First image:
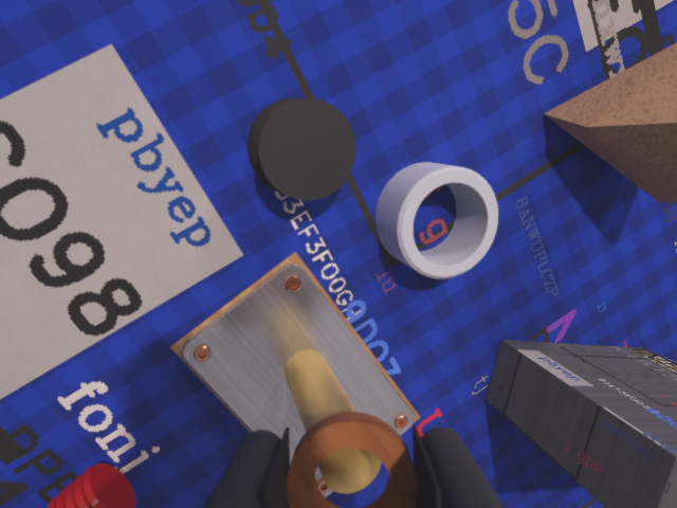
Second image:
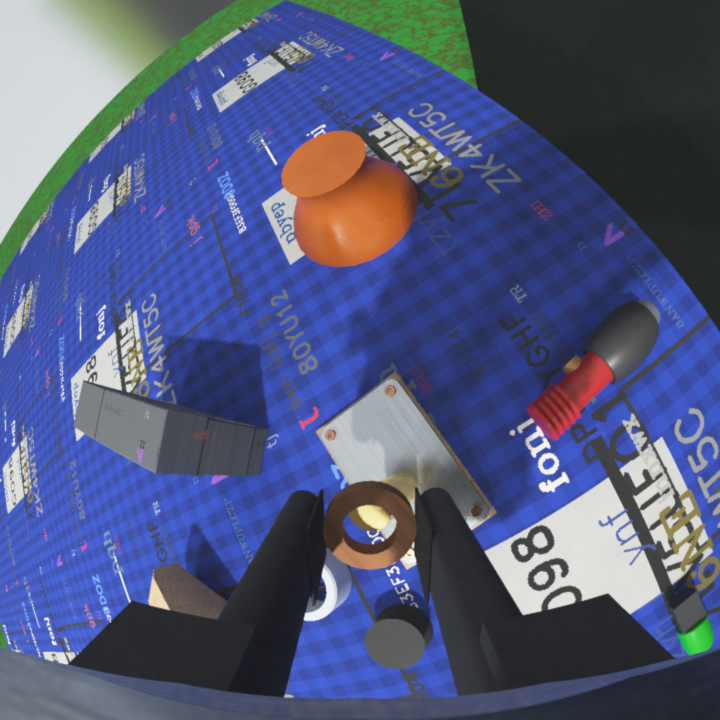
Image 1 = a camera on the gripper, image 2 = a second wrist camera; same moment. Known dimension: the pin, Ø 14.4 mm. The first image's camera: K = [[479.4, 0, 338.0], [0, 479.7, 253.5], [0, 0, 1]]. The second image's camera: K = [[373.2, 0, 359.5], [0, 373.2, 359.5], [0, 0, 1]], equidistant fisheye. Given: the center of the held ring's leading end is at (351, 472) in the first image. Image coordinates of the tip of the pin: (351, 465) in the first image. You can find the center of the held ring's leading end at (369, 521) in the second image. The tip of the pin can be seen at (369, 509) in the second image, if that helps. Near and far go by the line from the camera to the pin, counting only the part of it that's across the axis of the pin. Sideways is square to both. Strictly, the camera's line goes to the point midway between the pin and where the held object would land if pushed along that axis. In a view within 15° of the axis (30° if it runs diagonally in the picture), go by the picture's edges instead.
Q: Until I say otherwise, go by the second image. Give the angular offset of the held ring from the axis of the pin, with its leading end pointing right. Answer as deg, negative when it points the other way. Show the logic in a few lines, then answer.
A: Leading end at (369, 521)
10 mm back along its center line: (369, 535)
If it were straight, that would be at (359, 528)
The difference has a component of 9.8 px right
At about 3.52 px/mm, that's 9.8 / 3.52 = 2.8 mm
Its tail end leans asin(2.8 / 10) = 16° that way, so its leading end points left
Answer: -16

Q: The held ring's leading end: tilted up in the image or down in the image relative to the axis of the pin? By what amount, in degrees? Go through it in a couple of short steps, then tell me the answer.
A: Leading end at (369, 521)
10 mm back along its center line: (369, 535)
If it were straight, that would be at (359, 528)
The difference has a component of 7.1 px down in the image
At about 3.43 px/mm, that's 7.1 / 3.43 = 2.1 mm
Its tail end leans asin(2.1 / 10) = 12° that way, so its leading end points up in the image
Answer: Up, 12°

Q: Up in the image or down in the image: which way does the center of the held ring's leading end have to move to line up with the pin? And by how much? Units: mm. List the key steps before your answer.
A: Leading end at (369, 521), pin at (369, 509)
Gap along the axis ≈ 5.7 mm
Pushed straight on, it lands at (374, 517)
Its miss has a component of 7.9 px down in the image
Scale that way ≈ 3.05 px/mm
Offset = 7.9 / 3.05 = 2.6 mm
Answer: Up, 2.6 mm

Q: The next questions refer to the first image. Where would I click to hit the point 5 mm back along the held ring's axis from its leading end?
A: (351, 483)

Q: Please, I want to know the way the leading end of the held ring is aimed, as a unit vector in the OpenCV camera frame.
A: [0.02, 0.00, 1.00]

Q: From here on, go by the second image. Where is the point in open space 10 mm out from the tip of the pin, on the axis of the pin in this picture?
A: (359, 515)

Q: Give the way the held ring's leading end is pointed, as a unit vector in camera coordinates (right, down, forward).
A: [0.02, 0.00, 1.00]

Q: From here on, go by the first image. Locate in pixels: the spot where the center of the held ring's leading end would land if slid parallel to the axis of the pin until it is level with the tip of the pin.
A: (344, 456)

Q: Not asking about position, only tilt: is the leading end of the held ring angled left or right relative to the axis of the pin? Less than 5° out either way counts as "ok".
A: Right

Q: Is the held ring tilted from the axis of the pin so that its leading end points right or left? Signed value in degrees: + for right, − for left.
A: 10
